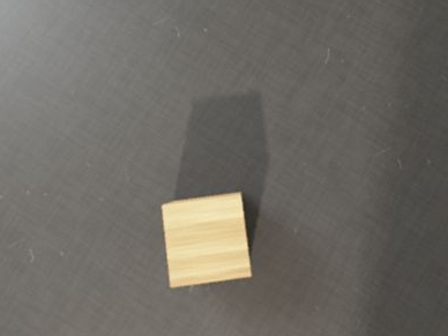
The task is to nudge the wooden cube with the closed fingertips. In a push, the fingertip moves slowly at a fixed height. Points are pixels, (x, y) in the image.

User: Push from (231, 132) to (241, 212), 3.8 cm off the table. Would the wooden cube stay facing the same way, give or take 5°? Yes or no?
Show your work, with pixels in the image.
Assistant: In the image, it goes mostly down.
The center of mass is at (208, 235).
The push's line passes right of the center of mass.
Pushing down, right of the center of mass, turns it clockwise.
Answer: No
